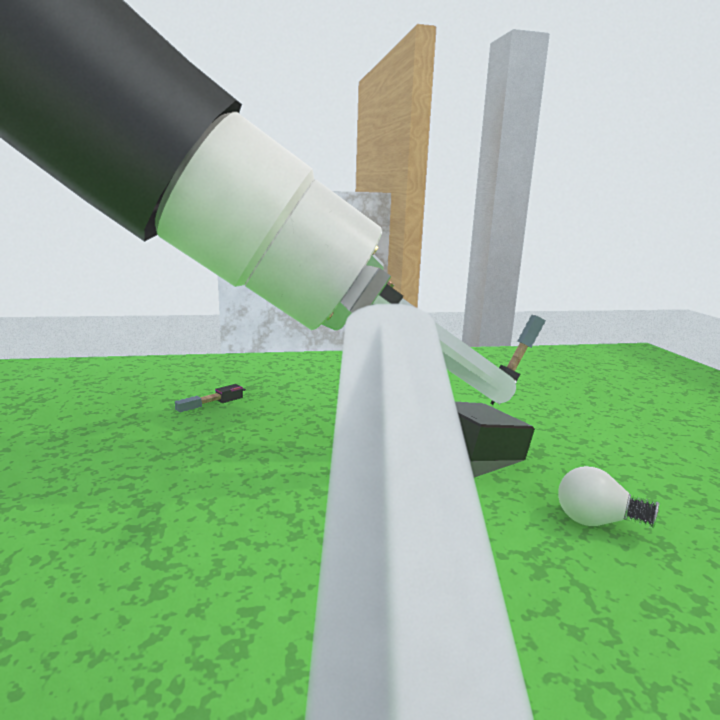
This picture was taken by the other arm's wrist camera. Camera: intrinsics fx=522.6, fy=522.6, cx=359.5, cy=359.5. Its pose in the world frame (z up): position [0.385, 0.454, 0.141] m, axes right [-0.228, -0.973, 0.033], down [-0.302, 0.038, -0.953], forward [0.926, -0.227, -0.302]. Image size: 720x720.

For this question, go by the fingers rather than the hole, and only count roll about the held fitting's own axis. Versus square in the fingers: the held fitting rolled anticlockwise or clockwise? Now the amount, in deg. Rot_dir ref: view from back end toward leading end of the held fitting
Unclear from this view: probably between 38.0° clockwise and 24.0° anticlockwise. I'd look again from closer, or from another side.
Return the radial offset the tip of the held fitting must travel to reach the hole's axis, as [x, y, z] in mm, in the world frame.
[4.1, 5.6, 1.0]
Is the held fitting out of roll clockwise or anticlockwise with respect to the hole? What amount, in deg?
Can't tell exactly from this view: probably between 66.0° clockwise and 4.0° clockwise. I'd look again from closer, or from another side.
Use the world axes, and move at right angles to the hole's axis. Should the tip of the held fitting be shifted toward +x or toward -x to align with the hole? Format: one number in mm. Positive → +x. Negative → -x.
+4
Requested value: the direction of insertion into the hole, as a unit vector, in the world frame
[-0.08, 0.22, -0.97]
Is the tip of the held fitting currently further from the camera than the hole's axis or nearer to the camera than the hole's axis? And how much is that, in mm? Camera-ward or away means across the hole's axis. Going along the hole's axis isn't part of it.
Can't tell exactly from this view: probably between 9 mm nearer and 2 mm further. I'd look again from closer, or from another side.
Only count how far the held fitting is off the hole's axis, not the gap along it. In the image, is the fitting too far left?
No
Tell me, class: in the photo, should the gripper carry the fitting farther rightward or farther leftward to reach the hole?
It should carry it farther leftward.
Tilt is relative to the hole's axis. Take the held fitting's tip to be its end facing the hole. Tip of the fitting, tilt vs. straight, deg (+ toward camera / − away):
8.0°
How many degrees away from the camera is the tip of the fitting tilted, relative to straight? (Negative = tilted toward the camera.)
-8.0°
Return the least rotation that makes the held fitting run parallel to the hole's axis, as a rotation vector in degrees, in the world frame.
[-14, -1, 1]
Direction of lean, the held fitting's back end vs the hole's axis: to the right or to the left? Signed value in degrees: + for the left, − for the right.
-11.9
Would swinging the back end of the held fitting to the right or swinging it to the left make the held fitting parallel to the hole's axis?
left
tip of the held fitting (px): [491, 404]
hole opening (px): [473, 417]
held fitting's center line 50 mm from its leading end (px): [537, 320]
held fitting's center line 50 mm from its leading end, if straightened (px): [518, 312]
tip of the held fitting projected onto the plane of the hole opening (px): [486, 421]
